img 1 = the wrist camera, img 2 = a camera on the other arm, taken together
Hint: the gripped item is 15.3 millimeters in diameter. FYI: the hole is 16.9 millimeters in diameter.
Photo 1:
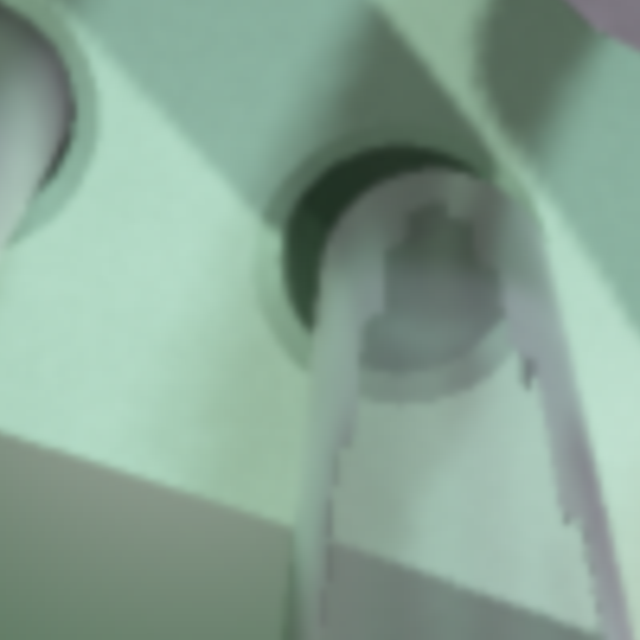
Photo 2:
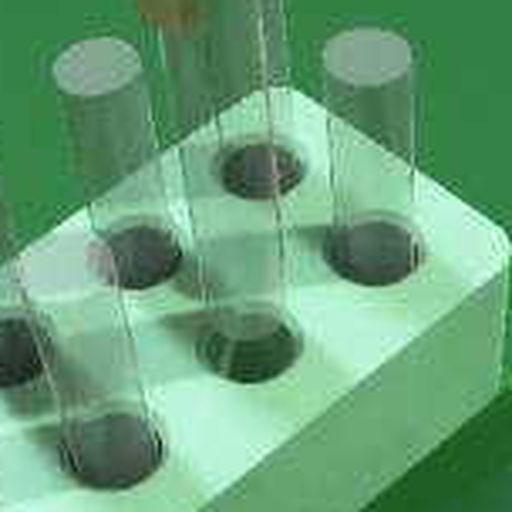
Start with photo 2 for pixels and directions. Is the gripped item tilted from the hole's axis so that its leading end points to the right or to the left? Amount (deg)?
0°

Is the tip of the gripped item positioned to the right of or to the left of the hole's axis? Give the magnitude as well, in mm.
0.4 mm right

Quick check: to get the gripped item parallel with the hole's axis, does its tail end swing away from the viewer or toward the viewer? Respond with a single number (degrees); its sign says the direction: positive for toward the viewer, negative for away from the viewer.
-2

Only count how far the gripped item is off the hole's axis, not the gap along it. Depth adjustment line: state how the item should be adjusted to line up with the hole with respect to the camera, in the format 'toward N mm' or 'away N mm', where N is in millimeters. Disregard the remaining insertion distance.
toward 2.3 mm
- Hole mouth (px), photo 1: (401, 266)
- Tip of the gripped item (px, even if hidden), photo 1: (436, 276)
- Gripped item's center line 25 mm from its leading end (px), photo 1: (444, 400)
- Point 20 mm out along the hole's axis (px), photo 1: (411, 347)
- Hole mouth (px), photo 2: (249, 341)
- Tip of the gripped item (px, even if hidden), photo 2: (247, 310)
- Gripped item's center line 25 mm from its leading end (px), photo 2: (236, 221)
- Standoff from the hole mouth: 6.3 mm
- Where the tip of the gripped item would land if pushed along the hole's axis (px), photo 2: (250, 331)
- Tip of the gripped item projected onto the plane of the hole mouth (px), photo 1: (432, 253)

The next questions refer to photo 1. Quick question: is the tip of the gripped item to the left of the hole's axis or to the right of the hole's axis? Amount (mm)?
2.2 mm right

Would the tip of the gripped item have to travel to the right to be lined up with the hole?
No
